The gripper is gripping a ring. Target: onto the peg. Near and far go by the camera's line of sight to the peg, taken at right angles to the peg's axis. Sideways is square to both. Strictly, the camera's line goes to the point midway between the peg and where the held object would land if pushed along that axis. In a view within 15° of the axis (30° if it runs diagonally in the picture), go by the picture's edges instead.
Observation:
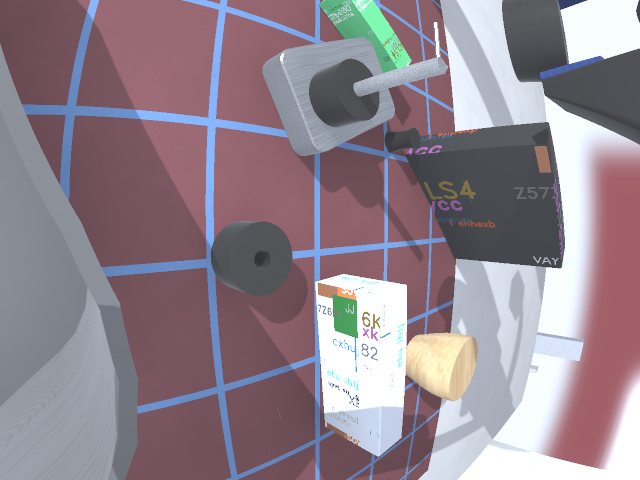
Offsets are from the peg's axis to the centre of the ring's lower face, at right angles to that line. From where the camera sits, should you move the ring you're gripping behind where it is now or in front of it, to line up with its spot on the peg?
Behind
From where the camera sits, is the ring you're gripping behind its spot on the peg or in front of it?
In front
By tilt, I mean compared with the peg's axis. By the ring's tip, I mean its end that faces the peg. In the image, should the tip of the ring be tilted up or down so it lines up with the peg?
down
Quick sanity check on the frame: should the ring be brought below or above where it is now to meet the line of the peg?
Below
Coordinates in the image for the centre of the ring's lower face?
(514, 39)
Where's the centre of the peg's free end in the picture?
(442, 65)
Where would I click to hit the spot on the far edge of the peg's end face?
(445, 64)
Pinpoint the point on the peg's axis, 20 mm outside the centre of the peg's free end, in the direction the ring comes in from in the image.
(496, 52)
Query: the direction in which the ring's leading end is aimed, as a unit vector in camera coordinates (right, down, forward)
[-0.71, -0.15, 0.69]
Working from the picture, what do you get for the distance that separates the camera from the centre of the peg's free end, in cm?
12.0 cm
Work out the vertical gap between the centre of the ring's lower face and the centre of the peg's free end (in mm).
27 mm
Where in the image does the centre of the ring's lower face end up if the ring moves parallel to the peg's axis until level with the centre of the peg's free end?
(437, 57)
